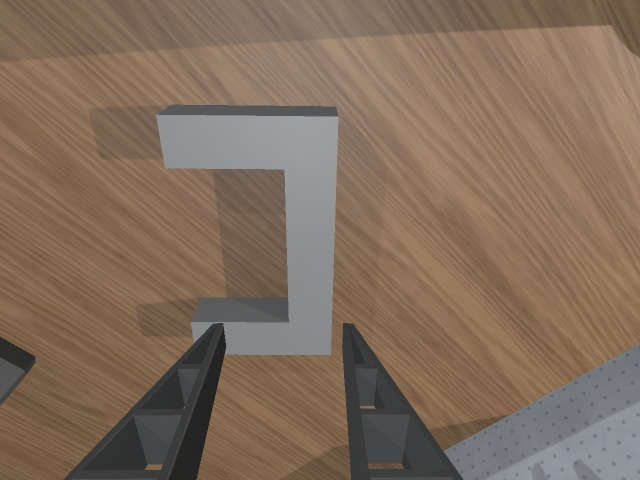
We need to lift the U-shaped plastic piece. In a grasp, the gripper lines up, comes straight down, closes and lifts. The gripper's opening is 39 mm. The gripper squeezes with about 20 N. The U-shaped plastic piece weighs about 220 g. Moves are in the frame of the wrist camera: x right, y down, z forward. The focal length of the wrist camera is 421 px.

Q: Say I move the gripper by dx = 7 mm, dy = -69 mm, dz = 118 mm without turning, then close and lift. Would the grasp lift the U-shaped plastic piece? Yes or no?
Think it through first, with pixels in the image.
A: Open fingertips: (280, 178) and (343, 178)
Their height above the table: 7 mm
Way in: clear.
The fingers overlap it by 21 mm from their tips.
Width at the pads: 28 mm
Once gripped, the pads press on it head-on.
Weight: about 220 g
Center of mass: (277, 242), 46 mm horizontally from the middle of where it's gripped
The pads can hold that.
Answer: Yes
